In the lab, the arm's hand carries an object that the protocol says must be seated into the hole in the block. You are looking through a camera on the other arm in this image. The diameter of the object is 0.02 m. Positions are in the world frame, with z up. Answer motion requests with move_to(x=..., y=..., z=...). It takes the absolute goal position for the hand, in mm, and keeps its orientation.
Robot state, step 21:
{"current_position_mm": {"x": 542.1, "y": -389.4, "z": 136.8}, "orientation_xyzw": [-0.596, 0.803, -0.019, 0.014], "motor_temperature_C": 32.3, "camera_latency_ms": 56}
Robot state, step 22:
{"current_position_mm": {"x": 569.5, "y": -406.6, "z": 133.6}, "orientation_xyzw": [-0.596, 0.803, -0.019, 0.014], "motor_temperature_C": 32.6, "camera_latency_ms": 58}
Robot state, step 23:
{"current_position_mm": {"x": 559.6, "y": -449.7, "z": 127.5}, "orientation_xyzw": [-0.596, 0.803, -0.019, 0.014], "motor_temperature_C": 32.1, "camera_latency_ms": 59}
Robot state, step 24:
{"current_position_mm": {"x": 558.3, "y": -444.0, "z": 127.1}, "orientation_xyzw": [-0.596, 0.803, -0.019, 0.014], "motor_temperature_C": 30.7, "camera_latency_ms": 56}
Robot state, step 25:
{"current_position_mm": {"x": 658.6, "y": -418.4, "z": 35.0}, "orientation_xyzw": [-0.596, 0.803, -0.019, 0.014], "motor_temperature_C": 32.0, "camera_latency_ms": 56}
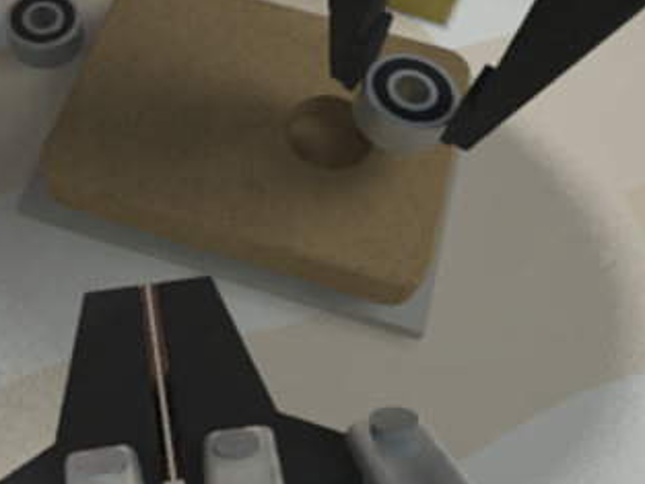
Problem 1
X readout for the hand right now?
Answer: 658.6 mm
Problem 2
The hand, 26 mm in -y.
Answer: move_to(x=658.6, y=-444.4, z=35.0)
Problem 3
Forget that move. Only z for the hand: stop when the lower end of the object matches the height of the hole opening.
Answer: move_to(x=658.6, y=-418.4, z=22.8)
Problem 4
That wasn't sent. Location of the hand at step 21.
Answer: {"x": 542.1, "y": -389.4, "z": 136.8}
